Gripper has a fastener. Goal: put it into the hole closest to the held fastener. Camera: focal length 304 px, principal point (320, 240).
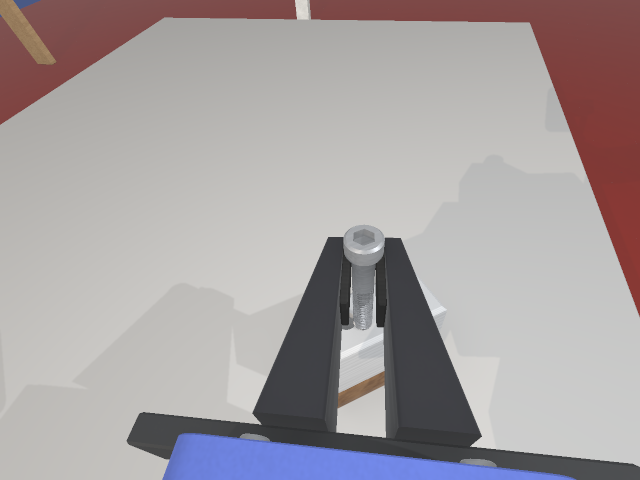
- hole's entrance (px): (346, 320)
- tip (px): (362, 322)
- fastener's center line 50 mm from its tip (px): (363, 238)
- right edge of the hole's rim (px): (356, 320)
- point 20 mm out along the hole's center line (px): (343, 293)
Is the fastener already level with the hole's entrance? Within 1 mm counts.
yes
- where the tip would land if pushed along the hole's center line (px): (362, 322)
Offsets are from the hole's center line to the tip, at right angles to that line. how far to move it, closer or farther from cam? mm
farther, 1.1 mm
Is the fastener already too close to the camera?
Yes
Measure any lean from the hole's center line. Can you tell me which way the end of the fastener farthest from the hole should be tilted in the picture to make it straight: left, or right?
Left
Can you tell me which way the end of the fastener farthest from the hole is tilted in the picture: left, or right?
Right
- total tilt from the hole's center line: 1.7 degrees
